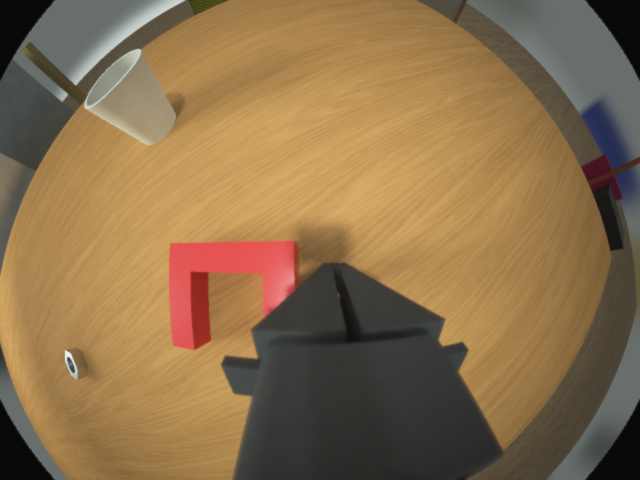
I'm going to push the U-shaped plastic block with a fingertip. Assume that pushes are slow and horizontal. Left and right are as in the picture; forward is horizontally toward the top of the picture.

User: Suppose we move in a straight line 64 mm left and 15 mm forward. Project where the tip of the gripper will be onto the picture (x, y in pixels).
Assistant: [246, 250]

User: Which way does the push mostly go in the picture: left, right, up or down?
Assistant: left

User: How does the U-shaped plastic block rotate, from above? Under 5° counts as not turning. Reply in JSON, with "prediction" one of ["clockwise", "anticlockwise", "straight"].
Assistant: {"prediction": "anticlockwise"}

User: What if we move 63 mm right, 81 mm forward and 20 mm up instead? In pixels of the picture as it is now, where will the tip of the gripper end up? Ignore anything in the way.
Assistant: [418, 157]

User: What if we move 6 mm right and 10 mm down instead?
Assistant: [341, 271]
